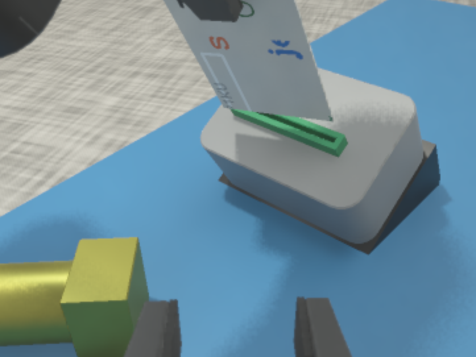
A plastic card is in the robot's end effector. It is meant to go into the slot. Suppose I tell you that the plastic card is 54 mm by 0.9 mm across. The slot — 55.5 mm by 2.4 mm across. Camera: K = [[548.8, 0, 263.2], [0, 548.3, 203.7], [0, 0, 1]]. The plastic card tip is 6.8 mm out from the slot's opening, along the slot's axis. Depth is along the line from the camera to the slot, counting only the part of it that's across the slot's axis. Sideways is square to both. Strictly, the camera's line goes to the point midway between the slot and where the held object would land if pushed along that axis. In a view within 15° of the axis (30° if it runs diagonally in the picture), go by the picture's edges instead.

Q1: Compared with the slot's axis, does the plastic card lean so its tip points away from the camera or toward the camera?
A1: Toward
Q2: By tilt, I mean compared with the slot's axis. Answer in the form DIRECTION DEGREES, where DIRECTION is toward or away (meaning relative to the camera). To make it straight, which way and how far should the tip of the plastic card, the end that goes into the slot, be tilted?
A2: away 3
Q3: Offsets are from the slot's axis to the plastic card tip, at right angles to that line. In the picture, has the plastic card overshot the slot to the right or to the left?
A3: It has overshot to the left.
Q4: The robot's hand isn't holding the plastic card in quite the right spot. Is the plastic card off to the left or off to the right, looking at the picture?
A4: It's off to the left.
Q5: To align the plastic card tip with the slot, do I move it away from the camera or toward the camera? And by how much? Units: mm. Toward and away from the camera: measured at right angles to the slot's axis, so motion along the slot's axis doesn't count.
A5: 0.7 mm away
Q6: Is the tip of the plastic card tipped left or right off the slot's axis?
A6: Left
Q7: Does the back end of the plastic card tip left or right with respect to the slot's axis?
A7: Right
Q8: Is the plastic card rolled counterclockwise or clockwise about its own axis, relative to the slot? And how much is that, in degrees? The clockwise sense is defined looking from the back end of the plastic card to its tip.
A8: 14° counterclockwise
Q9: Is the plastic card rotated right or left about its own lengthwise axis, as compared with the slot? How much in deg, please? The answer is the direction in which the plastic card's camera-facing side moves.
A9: 14° right
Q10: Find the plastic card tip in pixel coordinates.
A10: x=276, y=113
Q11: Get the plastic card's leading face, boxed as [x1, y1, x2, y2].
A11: [226, 106, 331, 121]
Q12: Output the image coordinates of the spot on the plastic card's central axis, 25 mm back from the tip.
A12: x=258, y=74
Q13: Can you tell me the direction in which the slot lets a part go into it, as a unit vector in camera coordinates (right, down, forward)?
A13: [0.33, 0.45, 0.83]
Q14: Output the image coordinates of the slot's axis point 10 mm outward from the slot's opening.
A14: x=276, y=107
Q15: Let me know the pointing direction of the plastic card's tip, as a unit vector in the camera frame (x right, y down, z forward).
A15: [0.30, 0.50, 0.81]
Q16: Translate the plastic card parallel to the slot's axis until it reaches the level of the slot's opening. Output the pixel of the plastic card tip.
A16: x=281, y=122
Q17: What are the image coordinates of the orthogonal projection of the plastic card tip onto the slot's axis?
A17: x=278, y=111
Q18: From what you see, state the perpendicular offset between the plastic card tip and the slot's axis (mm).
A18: 1.5
